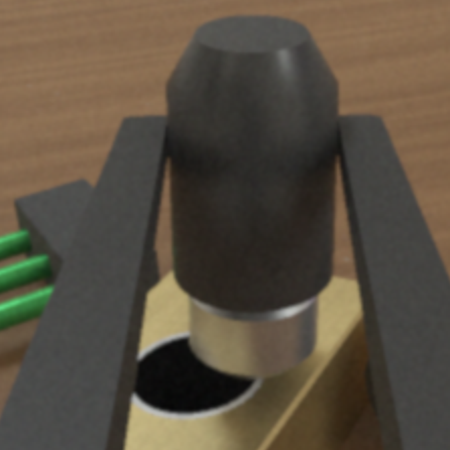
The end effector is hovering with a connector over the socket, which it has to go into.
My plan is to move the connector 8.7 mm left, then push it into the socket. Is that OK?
Not yet. Swing the connector's top 5° left, pivoting on its tip. Then make that move, and guide it straight in.
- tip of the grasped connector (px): (253,351)
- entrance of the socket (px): (194,372)
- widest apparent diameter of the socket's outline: 130 px
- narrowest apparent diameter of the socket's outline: 79 px
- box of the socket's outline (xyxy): [130, 334, 259, 414]
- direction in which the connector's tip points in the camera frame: [0.00, 0.92, 0.40]
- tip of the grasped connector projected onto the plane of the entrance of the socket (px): (255,364)
